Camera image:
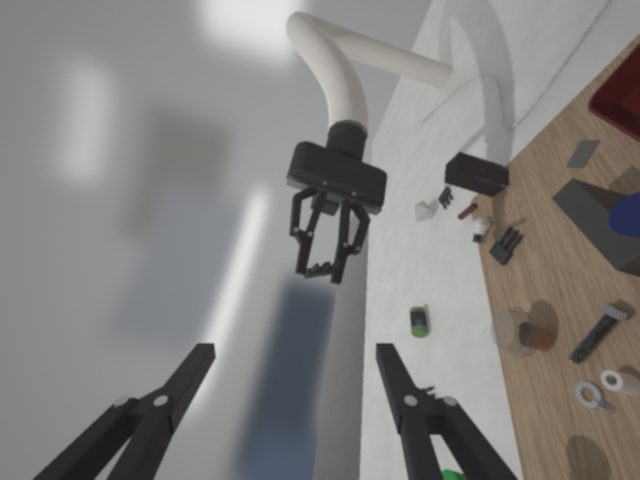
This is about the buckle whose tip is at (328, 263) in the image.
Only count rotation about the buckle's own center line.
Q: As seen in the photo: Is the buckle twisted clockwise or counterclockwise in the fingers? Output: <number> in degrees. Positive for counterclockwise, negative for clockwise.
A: +23

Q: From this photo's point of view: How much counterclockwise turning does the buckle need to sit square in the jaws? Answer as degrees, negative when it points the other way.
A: -23

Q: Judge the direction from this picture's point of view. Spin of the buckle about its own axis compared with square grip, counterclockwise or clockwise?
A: Counterclockwise

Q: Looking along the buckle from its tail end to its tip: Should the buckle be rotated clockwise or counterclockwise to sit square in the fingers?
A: Counterclockwise
